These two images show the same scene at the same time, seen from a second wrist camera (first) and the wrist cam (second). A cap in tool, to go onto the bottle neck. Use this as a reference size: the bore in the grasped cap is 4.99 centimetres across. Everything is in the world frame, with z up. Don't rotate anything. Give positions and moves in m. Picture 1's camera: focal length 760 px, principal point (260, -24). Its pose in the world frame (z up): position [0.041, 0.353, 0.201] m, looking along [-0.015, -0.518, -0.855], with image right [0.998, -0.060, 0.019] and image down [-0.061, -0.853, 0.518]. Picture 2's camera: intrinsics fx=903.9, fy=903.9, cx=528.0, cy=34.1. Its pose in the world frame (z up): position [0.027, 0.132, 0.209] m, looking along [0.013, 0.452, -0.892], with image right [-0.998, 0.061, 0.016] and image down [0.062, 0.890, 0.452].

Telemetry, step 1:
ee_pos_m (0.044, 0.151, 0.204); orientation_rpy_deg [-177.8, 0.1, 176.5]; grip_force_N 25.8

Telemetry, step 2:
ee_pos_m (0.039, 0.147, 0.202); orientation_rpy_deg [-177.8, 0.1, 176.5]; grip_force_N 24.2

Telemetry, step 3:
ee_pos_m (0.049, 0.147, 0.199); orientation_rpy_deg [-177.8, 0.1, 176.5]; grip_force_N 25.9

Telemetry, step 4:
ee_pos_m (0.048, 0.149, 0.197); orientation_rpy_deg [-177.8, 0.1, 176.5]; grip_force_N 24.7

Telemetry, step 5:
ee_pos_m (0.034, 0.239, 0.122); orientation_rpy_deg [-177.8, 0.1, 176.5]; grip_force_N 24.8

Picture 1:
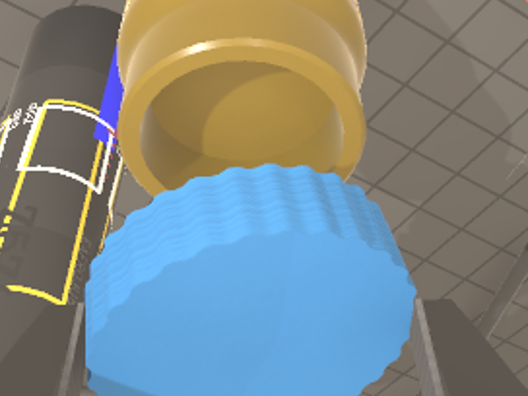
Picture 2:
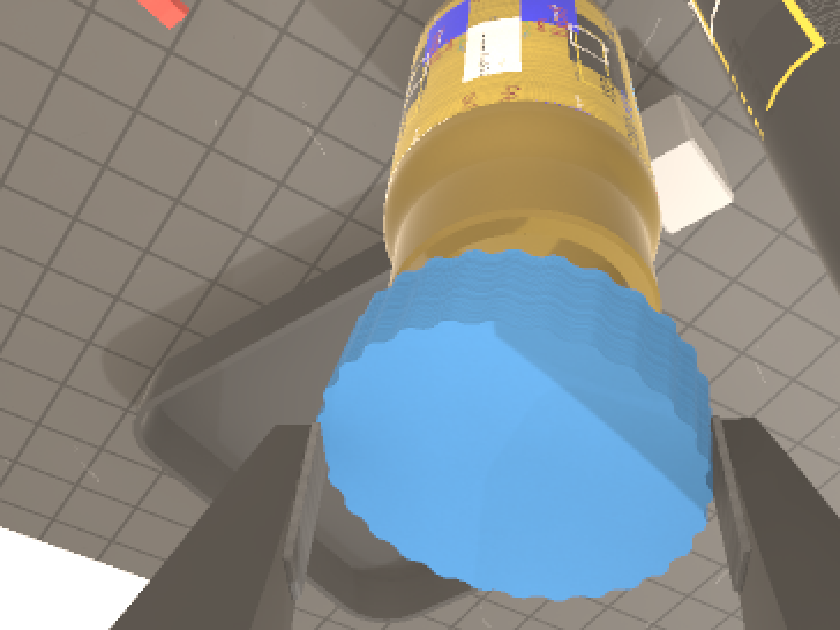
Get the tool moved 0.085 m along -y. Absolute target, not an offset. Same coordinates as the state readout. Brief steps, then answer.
Now at (0.034, 0.239, 0.122)
Move by (0.000, -0.085, 0.000)
x: 0.034 + 0.000 = 0.034
y: 0.239 - 0.085 = 0.154
z: 0.122 + 0.000 = 0.122
Answer: (0.034, 0.154, 0.122)
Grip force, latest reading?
24.8 N
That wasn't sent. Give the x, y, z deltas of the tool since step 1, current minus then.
(-0.010, 0.088, -0.082)
